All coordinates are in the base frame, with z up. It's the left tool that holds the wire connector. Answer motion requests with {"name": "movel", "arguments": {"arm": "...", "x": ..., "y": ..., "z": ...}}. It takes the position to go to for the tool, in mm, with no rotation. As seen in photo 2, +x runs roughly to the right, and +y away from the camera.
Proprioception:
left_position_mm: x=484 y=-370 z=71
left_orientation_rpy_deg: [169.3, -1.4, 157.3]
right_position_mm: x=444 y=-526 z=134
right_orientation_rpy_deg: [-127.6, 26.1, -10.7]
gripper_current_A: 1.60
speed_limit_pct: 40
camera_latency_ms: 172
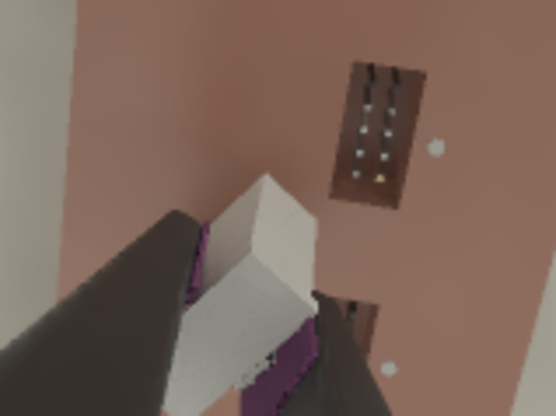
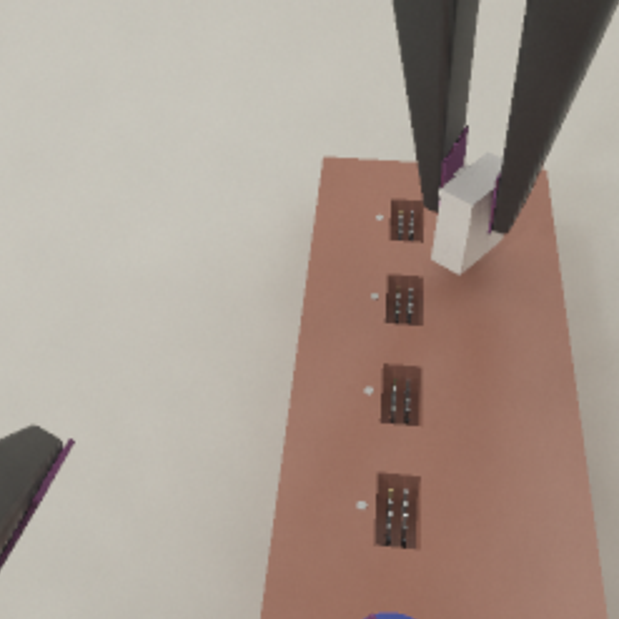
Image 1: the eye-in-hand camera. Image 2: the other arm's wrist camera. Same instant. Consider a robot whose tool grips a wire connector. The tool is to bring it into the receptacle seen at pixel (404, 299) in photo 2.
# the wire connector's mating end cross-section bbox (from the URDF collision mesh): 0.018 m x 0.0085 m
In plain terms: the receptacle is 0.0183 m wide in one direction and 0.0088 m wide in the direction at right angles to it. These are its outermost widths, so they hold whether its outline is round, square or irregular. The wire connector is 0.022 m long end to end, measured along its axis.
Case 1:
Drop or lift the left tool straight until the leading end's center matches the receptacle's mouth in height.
{"name": "movel", "arguments": {"arm": "left", "x": 484, "y": -370, "z": 66}}
